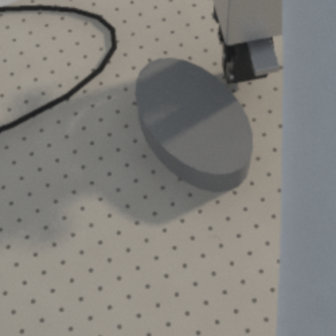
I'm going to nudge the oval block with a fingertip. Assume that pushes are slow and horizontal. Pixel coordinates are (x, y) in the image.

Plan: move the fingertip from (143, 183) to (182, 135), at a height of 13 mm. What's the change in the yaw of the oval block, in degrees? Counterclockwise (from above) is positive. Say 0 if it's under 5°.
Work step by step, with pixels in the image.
In the image, it goes mostly up.
The center of mass is at (192, 123).
The push's line passes through the center of mass.
Pushing up, through the center of mass, slides it with almost no turn.
Answer: 0
